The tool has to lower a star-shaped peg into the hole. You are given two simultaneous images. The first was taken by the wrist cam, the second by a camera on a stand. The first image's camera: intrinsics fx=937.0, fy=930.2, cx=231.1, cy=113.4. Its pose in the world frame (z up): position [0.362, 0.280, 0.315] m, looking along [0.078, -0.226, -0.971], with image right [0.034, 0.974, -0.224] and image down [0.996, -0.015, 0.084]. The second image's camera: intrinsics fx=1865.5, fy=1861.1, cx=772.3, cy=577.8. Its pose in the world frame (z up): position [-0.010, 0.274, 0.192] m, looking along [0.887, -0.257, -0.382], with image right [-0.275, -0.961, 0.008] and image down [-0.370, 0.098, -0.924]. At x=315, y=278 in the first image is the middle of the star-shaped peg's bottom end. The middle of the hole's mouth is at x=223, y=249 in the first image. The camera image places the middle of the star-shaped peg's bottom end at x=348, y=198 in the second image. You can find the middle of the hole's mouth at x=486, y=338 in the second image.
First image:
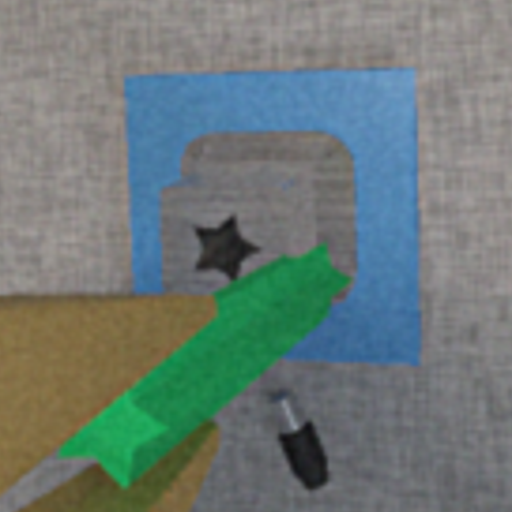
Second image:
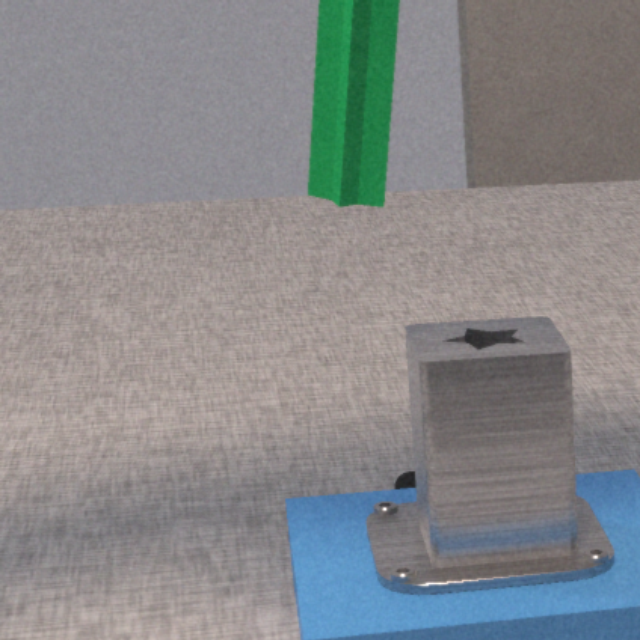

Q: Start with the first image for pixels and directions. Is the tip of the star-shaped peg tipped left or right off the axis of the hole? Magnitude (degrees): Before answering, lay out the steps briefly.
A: Tip at x=315, y=278
50 mm back along its center line: x=236, y=332
If it were straight, that would be at x=275, y=352
The difference has a component of 39.7 px left
At about 5.7 px/mm, that's 39.7 / 5.7 = 7.0 mm
Its back end leans asin(7.0 / 50) = 8° that way, so its tip points right
Final answer: Right, 8°
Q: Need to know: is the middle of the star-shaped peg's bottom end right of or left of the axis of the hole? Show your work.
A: Tip at x=315, y=278, hole at x=223, y=249
Gap along the axis ≈ 34.3 mm
Pushed straight in, it lands at x=333, y=245
Its miss has a component of 109.5 px right
Scale that way ≈ 3.76 px/mm
Offset = 109.5 / 3.76 = 29.1 mm
Final answer: Right
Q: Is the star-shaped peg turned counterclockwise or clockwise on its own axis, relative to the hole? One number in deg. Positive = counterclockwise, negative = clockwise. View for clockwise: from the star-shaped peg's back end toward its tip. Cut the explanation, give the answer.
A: 1
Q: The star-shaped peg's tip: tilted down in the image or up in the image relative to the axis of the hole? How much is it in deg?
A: Down, 3°
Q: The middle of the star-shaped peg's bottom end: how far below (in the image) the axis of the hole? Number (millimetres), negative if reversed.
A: -2.6
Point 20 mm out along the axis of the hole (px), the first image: x=205, y=267
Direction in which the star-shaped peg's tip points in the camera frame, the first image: [0.36, -0.02, 0.93]
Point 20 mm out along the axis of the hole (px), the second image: x=482, y=253
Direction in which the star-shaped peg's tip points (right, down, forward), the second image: [-0.16, 0.90, 0.40]
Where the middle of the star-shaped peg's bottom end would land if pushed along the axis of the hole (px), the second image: x=360, y=348
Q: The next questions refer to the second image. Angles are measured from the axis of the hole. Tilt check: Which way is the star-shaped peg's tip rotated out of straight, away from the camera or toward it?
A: The tip is rotated 3° away from the camera.
